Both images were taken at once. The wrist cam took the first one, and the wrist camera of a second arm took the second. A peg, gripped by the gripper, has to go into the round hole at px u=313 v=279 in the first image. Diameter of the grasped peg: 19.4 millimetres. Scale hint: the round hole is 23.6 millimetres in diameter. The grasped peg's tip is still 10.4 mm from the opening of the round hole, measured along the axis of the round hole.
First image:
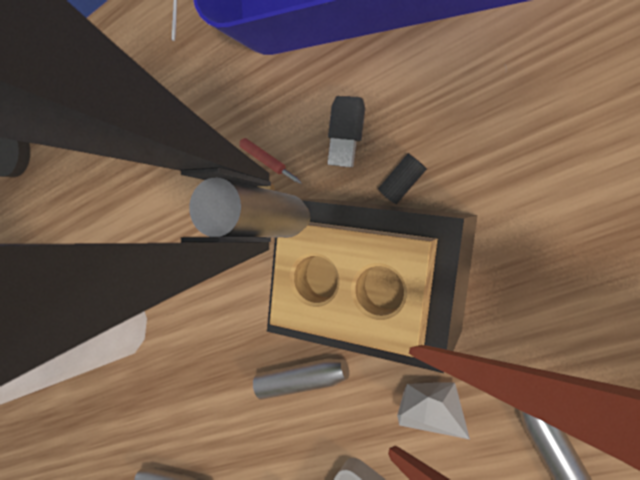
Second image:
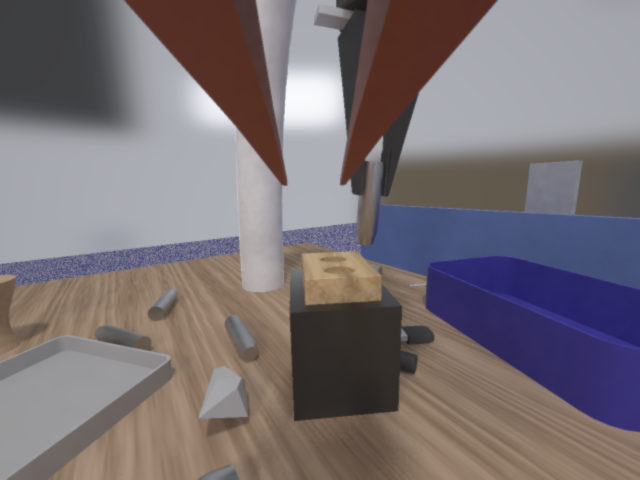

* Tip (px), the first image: [297, 217]
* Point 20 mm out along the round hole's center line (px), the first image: [296, 286]
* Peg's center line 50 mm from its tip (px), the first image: [245, 211]
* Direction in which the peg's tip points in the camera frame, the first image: [0.33, 0.00, 0.94]
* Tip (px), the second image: [365, 243]
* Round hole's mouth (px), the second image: [333, 258]
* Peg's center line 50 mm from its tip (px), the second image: [370, 187]
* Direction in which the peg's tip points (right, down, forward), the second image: [-0.06, 0.97, 0.23]
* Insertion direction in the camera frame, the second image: [0.02, 0.98, 0.19]
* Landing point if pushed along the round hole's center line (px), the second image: [365, 254]
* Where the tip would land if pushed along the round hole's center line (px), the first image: [306, 216]
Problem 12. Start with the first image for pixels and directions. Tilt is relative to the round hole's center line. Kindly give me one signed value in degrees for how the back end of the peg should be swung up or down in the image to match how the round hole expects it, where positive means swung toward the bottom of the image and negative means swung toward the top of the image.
+3°
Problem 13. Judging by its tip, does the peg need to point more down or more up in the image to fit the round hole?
up
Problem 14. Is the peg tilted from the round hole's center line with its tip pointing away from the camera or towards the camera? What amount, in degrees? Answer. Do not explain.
Away, 4°
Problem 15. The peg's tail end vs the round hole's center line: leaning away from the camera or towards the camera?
Towards
